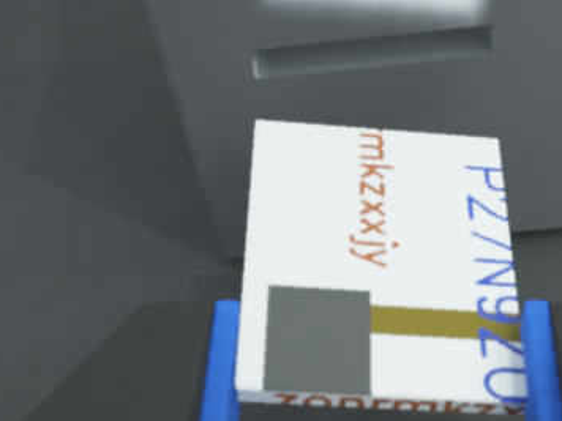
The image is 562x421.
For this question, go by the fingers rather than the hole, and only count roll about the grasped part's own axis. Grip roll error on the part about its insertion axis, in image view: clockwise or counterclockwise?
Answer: clockwise
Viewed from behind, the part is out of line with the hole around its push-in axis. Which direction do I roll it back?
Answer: Counterclockwise
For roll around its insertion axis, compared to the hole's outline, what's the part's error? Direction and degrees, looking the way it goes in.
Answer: Clockwise 12°
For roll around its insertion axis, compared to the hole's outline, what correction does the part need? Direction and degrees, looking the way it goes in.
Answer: Counterclockwise 12°
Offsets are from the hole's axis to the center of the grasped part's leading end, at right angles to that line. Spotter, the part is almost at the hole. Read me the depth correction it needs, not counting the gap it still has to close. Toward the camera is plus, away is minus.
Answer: +2 mm
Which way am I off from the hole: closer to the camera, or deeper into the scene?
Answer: Deeper into the scene.
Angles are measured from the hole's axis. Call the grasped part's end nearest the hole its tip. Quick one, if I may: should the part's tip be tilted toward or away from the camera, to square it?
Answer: Away
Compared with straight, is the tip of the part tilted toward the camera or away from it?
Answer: The tip is tilted 2° toward the camera.
